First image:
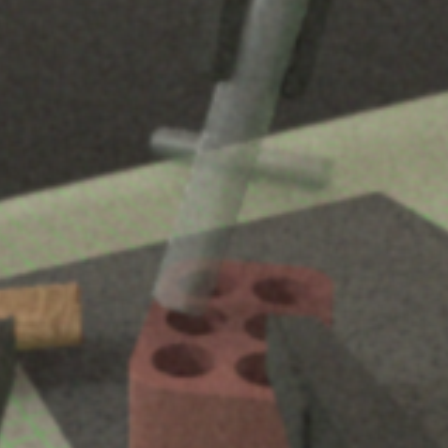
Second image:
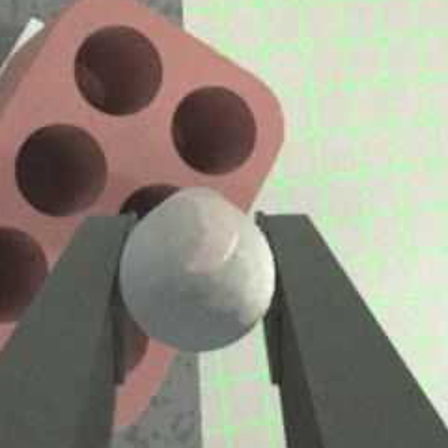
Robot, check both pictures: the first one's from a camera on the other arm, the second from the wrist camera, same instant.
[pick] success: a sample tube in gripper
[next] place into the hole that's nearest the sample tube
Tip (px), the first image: (178, 305)
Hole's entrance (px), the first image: (196, 319)
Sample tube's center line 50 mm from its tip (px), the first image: (229, 147)
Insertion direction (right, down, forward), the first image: [0.01, 0.92, 0.40]
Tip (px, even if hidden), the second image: (196, 229)
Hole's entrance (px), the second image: (160, 229)
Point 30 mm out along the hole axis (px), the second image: (208, 227)
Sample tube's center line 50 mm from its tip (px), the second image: (196, 243)
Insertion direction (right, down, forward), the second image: [-0.28, 0.12, 0.95]
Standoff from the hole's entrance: 0.60 cm
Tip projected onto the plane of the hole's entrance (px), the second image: (187, 229)
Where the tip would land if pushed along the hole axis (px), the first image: (178, 322)
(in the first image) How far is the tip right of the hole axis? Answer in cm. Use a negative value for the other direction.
-0.53
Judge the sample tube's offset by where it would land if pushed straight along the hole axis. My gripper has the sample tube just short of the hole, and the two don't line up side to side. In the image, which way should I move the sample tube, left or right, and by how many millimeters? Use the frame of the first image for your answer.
Right, 5.3 mm
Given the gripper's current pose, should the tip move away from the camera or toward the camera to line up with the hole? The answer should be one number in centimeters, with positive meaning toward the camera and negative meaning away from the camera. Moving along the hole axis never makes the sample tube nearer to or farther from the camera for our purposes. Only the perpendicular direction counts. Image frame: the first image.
-0.22
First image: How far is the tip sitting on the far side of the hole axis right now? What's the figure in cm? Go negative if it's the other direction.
-0.22
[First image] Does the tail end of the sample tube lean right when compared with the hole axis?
Yes
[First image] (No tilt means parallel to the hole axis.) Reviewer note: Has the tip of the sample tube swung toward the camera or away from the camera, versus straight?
The tip has swung 10° toward the camera.
